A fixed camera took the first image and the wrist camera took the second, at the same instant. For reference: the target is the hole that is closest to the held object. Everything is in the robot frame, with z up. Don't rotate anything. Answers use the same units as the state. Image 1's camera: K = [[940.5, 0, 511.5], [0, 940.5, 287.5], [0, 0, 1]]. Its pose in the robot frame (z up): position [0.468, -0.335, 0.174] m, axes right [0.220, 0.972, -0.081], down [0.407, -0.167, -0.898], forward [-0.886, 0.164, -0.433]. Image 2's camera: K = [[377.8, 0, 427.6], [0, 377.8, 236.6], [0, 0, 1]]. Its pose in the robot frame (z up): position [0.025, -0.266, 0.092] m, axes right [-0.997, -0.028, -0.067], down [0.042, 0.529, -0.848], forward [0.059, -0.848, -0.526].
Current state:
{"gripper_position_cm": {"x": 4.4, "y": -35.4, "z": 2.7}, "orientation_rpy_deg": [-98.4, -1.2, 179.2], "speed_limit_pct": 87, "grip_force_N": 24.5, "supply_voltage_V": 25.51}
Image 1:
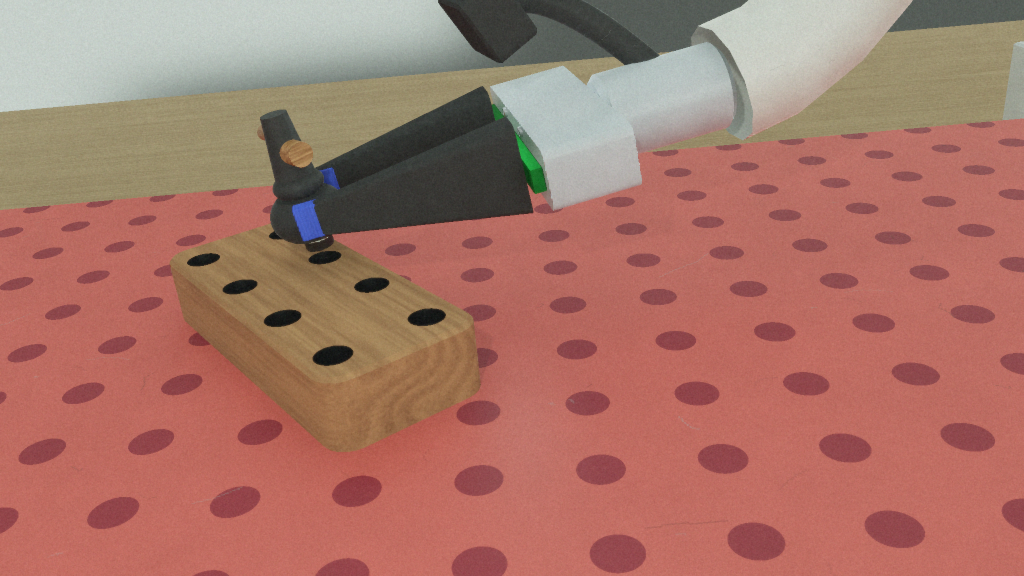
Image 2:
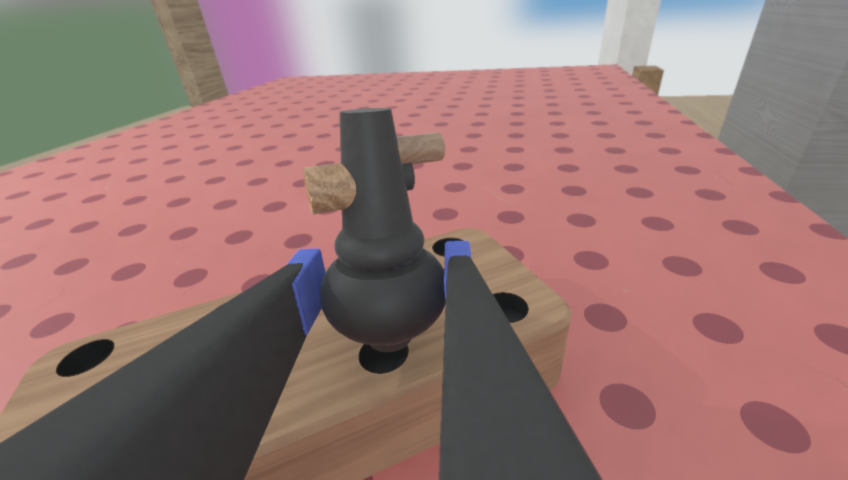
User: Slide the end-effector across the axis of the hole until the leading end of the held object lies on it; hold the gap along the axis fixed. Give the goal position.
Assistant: {"x": 4.7, "y": -35.3, "z": 2.7}
